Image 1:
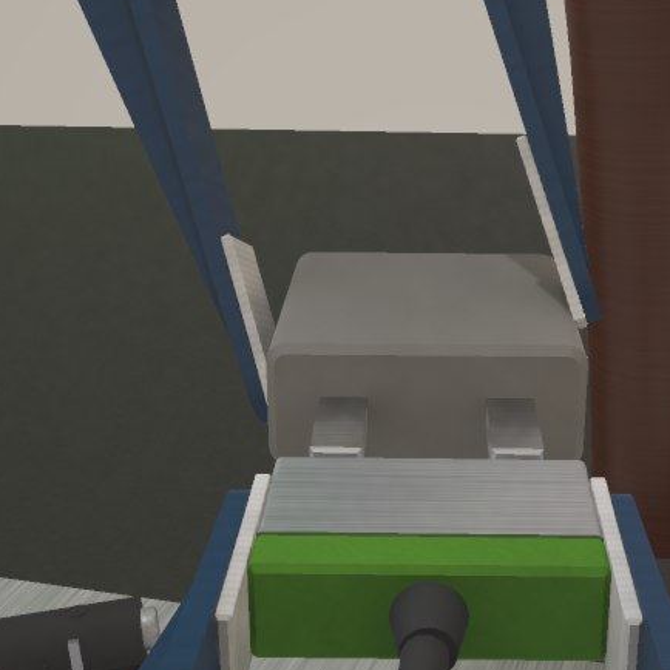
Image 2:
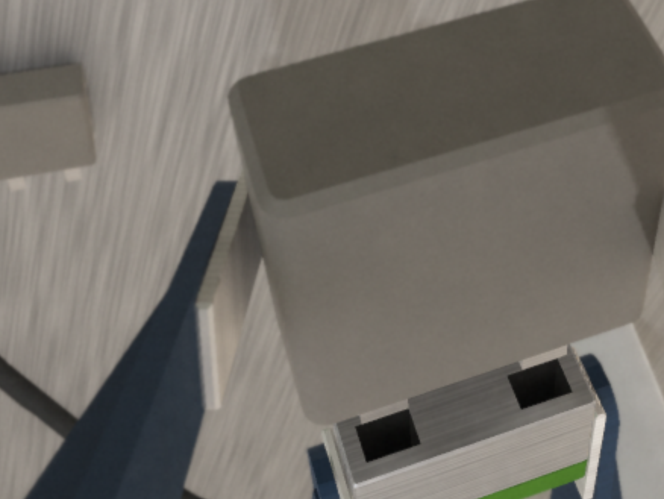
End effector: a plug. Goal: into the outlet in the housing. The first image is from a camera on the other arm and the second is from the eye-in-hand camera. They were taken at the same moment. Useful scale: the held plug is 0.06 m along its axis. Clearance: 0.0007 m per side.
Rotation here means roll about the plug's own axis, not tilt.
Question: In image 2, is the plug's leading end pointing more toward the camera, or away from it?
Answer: away
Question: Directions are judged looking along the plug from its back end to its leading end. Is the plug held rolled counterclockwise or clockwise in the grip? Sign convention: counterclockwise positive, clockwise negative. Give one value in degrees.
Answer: +20
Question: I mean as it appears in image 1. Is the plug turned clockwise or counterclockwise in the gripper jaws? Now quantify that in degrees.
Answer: 20° clockwise
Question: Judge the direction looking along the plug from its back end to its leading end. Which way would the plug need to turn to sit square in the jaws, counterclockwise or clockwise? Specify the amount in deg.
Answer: 20° clockwise
